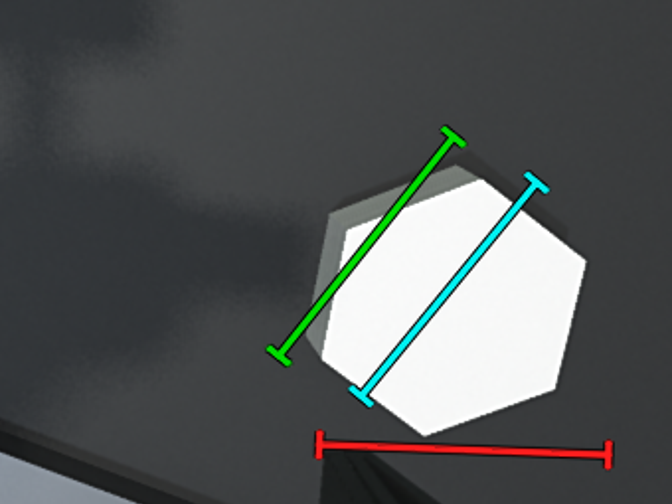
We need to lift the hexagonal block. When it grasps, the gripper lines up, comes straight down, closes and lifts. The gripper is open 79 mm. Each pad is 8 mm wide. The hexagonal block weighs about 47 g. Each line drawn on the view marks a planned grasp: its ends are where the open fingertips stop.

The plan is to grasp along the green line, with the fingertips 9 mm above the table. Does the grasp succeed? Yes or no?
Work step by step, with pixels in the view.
Open fingertips: (278, 355) and (453, 136)
Way in: clear.
The fingers overlap it by 4 mm from their tips.
They meet a corner or a slope.
That's too steep for friction to hold.
Answer: No
